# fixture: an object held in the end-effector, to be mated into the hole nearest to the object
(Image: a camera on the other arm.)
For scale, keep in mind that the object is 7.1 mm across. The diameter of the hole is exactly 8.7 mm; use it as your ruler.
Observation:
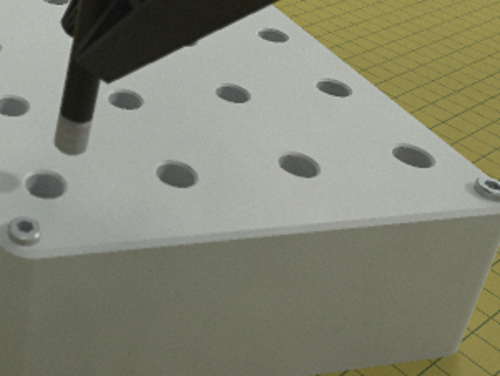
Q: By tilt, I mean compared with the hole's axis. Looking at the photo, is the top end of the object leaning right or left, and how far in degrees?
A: Right, 3°
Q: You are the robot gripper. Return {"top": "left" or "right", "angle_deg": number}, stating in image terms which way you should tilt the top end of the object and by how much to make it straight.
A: {"top": "left", "angle_deg": 3}
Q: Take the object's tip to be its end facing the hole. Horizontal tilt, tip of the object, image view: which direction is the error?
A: Left
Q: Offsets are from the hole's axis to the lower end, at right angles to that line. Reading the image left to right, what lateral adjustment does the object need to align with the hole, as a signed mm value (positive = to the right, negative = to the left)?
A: -4.3 mm
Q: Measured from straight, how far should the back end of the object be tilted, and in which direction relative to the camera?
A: 2°, toward the camera
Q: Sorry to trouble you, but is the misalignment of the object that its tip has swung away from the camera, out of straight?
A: No
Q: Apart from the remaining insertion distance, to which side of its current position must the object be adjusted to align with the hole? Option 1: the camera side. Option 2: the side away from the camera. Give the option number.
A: 1
